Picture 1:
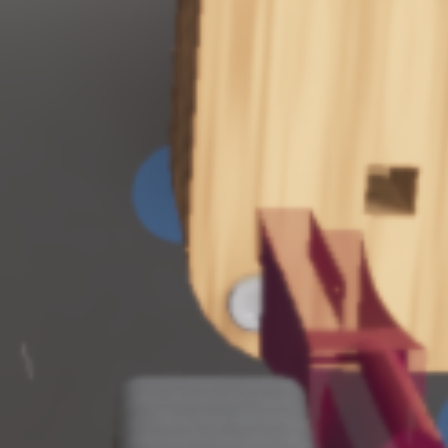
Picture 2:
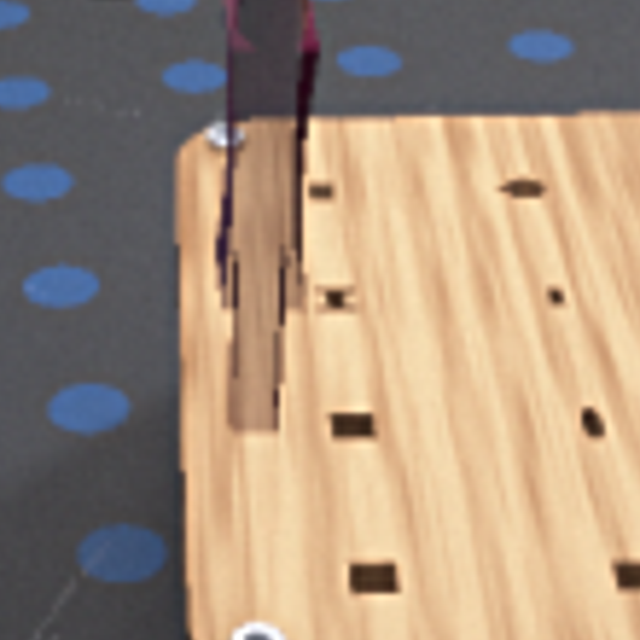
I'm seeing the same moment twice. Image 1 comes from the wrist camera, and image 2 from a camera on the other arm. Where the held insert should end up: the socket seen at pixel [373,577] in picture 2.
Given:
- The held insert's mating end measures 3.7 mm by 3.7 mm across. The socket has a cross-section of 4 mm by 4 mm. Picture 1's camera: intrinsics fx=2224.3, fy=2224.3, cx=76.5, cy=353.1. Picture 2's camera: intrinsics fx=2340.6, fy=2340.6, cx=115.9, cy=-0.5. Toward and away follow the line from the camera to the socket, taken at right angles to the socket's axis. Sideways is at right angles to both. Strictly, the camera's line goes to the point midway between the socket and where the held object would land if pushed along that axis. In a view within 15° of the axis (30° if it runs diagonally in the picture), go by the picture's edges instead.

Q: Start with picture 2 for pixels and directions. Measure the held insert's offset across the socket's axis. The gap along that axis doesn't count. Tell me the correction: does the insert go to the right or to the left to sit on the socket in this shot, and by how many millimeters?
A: To the right, 10.1 millimeters
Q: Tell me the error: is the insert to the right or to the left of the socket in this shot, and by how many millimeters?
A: To the left, 10.1 millimeters
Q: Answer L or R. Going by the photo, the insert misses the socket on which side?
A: L
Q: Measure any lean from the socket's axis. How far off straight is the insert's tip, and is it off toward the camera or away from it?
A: 2°, away from the camera
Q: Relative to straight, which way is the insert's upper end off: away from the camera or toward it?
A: Its upper end is off toward the camera.
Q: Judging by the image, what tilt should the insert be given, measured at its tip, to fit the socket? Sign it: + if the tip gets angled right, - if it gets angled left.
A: 2°
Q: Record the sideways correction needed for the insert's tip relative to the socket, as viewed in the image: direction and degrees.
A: Right, 2°
